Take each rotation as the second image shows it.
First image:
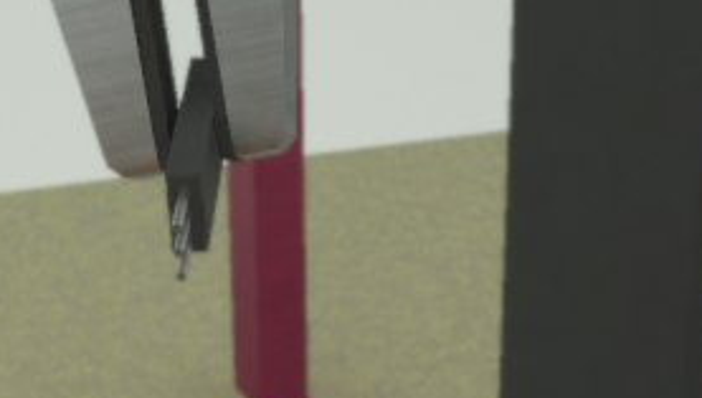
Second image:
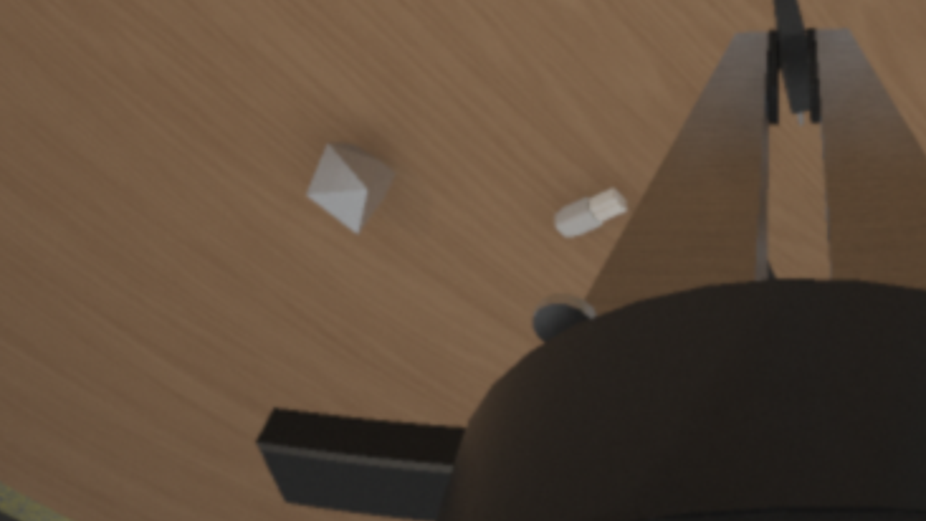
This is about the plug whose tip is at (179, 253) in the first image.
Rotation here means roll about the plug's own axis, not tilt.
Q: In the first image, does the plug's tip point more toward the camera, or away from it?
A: Toward
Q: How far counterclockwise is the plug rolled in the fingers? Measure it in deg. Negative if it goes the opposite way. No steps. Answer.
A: 11
